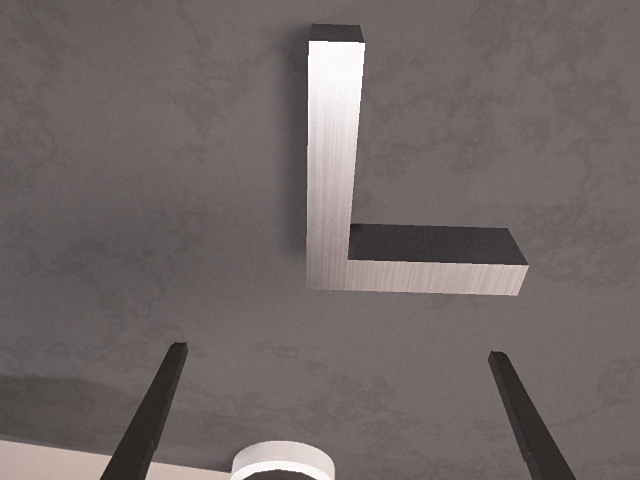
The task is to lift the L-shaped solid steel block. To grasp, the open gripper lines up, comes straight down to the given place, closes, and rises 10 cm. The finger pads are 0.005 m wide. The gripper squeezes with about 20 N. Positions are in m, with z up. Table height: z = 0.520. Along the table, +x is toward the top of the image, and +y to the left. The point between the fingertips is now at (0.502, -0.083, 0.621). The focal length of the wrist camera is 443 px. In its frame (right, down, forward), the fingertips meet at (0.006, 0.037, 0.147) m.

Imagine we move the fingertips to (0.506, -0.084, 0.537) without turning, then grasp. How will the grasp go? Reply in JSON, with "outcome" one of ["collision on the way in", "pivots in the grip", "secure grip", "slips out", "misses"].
{"outcome": "secure grip"}
